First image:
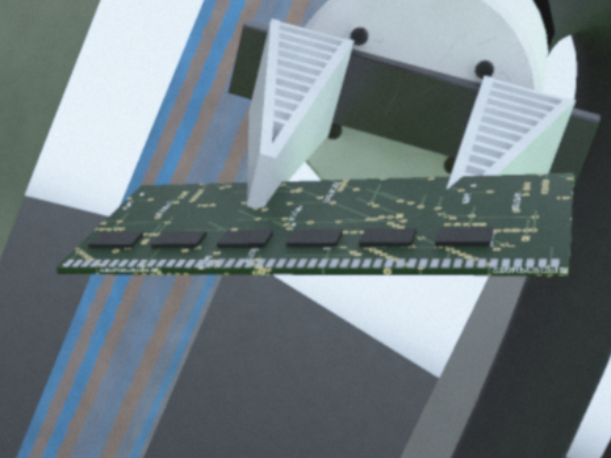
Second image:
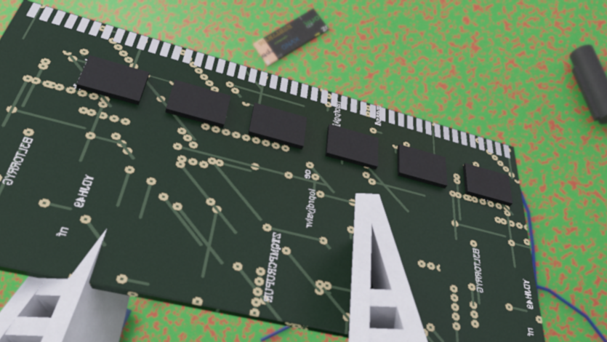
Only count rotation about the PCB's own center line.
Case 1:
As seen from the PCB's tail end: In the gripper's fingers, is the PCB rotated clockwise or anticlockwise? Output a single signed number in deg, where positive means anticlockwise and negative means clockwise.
-20
